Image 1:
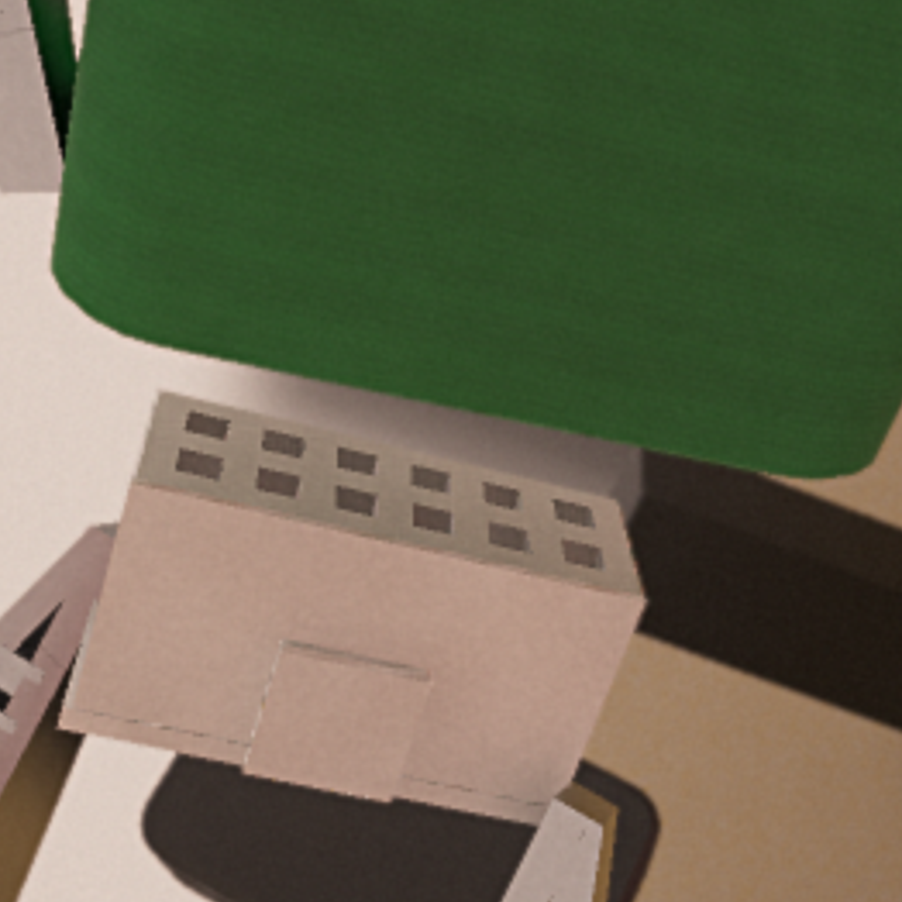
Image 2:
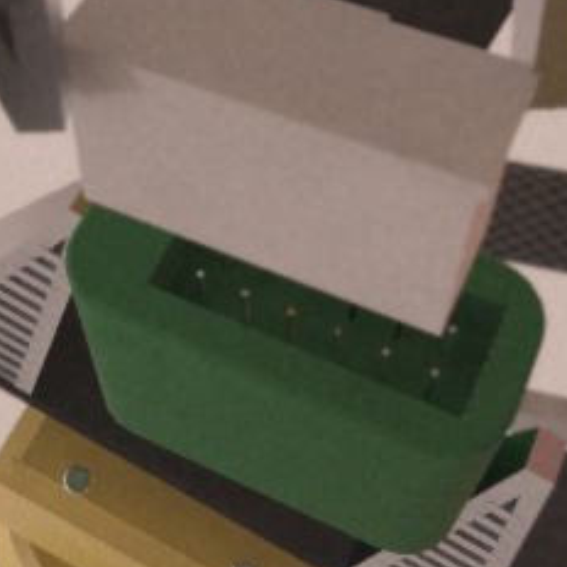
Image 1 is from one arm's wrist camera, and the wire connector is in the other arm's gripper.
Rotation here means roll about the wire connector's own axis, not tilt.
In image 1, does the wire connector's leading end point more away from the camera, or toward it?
Toward
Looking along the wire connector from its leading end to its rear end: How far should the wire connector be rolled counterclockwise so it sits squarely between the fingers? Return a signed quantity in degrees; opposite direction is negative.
-28
